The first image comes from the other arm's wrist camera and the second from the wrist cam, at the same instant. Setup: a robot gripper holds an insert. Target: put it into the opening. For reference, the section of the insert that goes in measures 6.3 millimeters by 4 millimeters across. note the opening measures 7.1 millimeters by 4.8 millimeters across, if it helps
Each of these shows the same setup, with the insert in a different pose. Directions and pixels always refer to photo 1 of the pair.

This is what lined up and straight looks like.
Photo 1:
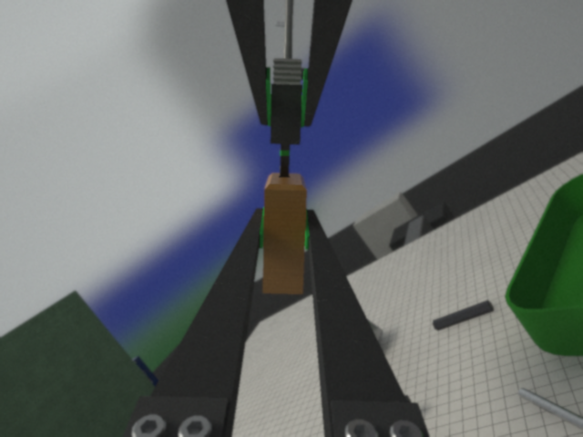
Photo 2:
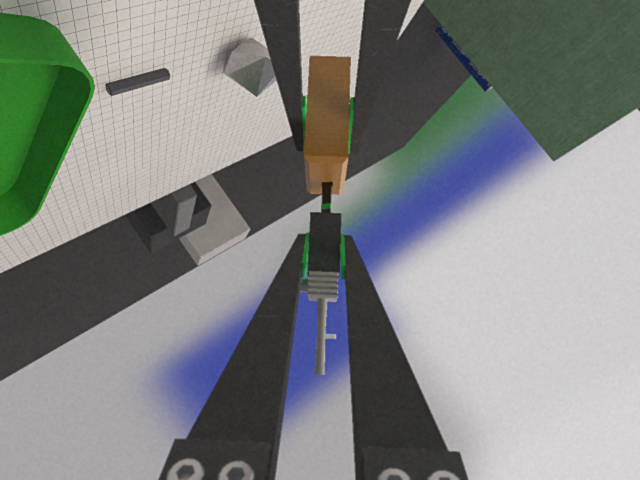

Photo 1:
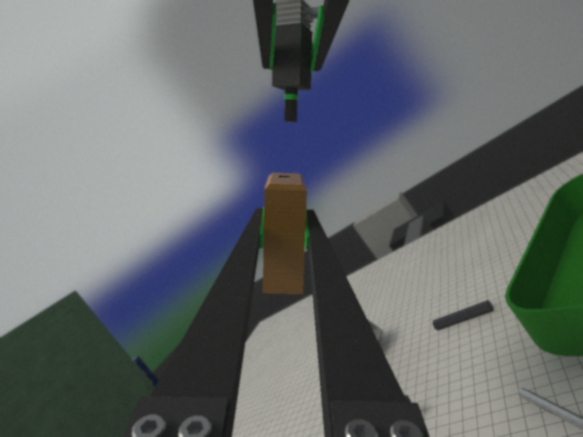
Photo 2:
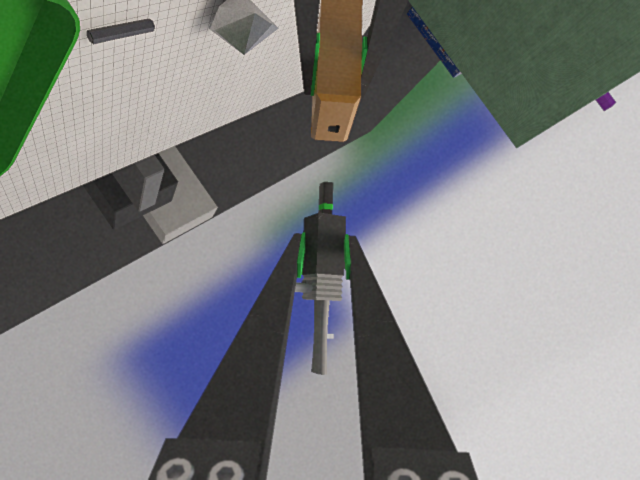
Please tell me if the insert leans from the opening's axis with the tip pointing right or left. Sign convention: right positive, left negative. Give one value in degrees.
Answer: 0
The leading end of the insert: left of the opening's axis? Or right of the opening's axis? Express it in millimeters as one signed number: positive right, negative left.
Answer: 2.2
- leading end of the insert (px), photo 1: (291, 122)
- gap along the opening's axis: 23.0 mm

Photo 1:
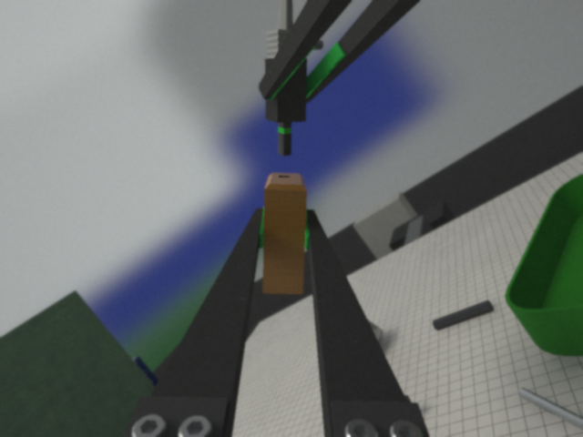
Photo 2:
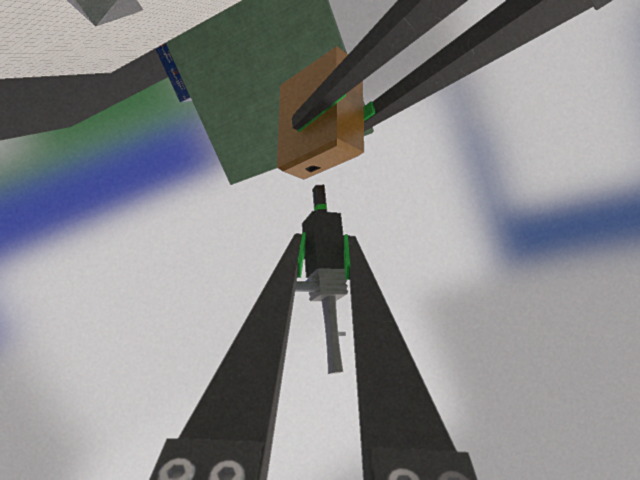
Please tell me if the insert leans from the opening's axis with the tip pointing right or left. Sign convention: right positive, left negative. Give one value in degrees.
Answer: 1
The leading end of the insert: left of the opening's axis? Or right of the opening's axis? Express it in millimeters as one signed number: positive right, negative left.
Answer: 0.1
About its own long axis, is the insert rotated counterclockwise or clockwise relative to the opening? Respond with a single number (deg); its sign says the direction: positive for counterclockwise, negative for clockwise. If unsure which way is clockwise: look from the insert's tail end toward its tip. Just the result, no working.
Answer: 23
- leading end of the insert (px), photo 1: (285, 154)
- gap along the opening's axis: 9.8 mm

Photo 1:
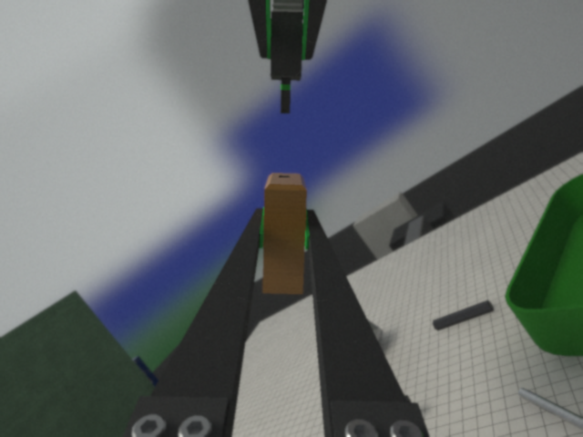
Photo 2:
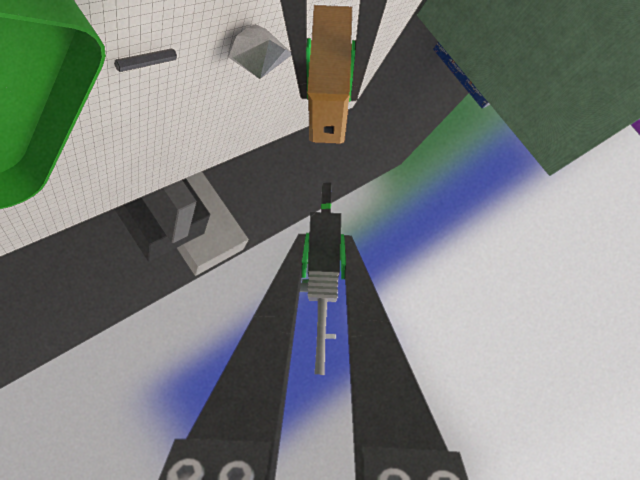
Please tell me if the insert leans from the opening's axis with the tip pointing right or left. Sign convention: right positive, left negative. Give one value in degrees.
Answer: 1
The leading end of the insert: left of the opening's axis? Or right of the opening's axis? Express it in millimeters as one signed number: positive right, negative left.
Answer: -0.4
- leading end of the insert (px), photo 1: (285, 113)
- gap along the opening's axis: 26.4 mm

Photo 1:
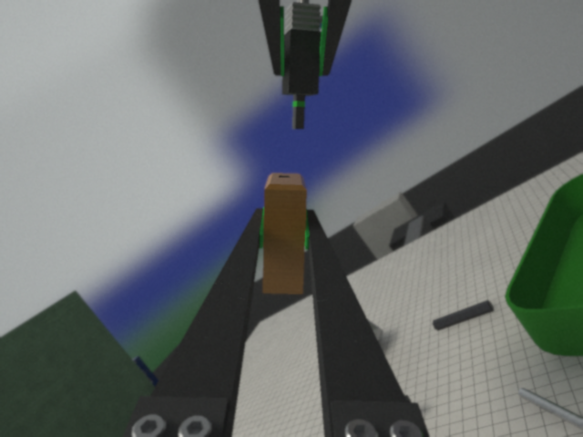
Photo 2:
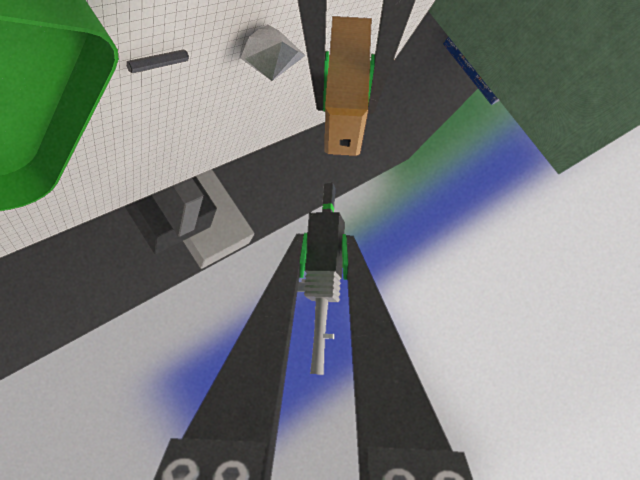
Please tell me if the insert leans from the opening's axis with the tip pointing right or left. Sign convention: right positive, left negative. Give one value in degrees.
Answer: 0
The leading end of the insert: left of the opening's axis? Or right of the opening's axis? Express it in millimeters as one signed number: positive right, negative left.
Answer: 5.3
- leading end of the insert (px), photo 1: (298, 129)
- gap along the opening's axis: 20.2 mm

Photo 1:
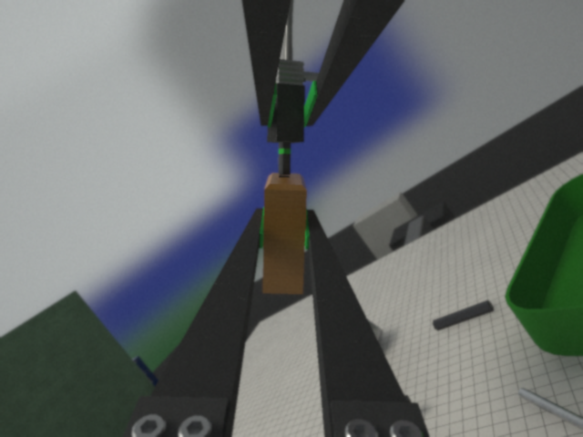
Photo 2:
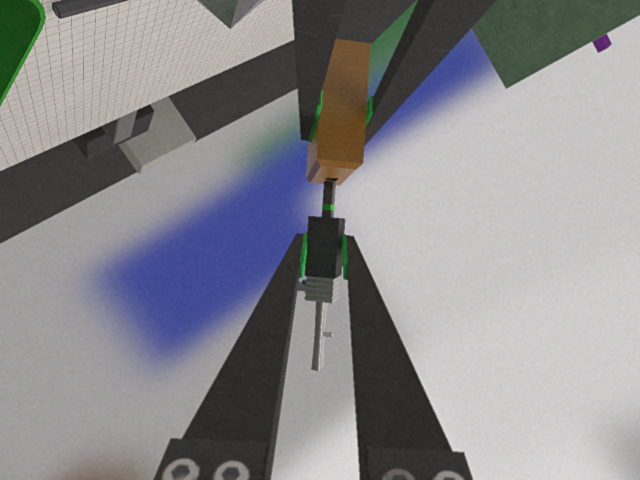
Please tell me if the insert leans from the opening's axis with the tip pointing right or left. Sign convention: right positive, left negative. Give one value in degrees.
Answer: 1
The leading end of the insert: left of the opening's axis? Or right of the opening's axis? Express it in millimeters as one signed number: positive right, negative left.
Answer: 0.1
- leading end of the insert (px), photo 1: (284, 174)
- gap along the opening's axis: 0.4 mm
